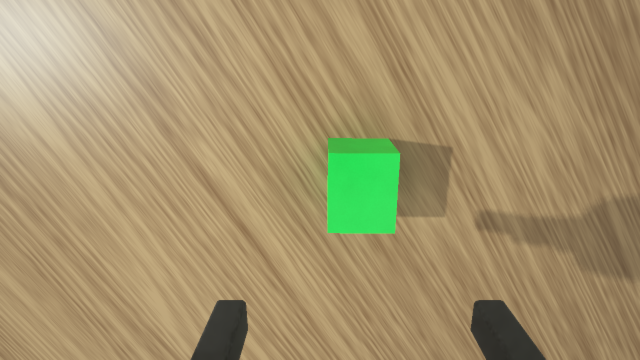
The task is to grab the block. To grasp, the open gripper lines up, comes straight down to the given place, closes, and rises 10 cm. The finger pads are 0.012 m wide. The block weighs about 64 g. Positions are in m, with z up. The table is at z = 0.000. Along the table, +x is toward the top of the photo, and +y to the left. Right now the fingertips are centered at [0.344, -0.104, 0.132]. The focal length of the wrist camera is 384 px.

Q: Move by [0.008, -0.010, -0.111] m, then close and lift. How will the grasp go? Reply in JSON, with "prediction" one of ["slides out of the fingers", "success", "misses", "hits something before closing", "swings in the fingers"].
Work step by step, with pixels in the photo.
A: Open fingertips: [299, 185] and [421, 184]
Their height above the table: 0.021 m
Way in: clear.
The fingers overlap it by 0.020 m from their tips.
Width at the pads: 0.037 m
Once gripped, the pads press on it head-on.
Weight: about 64 g
Center of mass: [359, 183], 0.001 m horizontally from the middle of where it's gripped
The pads can hold that.
Answer: {"prediction": "success"}

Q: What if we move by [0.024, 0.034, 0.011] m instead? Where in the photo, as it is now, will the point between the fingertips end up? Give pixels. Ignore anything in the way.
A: [241, 266]

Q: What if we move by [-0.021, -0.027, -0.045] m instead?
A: [409, 292]

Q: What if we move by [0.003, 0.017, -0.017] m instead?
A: [307, 279]

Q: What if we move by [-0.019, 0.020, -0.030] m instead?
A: [303, 308]

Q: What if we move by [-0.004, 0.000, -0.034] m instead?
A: [351, 270]

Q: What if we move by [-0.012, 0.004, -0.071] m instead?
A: [338, 245]

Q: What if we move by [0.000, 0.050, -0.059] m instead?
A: [242, 234]
